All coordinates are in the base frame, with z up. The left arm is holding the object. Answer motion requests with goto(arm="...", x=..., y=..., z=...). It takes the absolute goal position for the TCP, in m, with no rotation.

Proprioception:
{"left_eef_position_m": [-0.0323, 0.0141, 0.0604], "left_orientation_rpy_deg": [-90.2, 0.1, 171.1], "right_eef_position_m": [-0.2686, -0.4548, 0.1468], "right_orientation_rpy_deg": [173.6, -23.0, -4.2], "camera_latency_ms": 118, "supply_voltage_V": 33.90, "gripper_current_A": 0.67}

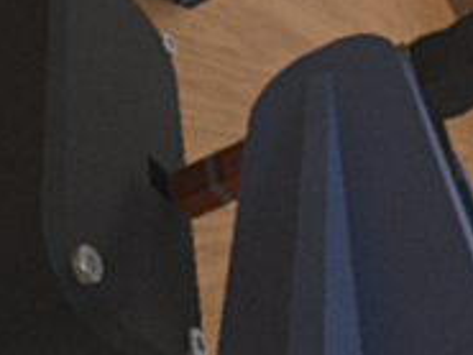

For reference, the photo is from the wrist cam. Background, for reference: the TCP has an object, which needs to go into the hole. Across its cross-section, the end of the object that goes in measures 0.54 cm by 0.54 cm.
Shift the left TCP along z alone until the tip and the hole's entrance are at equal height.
goto(arm="left", x=-0.0323, y=0.0141, z=0.0588)
